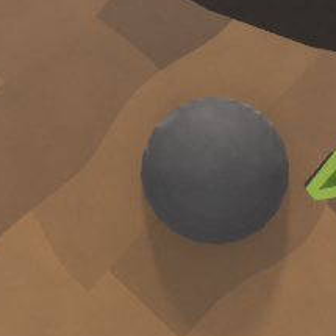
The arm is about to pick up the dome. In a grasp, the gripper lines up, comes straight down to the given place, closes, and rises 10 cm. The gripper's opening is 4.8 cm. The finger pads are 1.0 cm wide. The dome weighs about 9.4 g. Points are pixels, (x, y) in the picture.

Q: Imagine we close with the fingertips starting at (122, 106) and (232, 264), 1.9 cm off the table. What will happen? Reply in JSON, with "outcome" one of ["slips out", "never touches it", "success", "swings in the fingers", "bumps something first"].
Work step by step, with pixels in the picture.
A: Way in: clear.
Between the pads: nothing. They close 0.2 cm short of it.
Answer: {"outcome": "never touches it"}
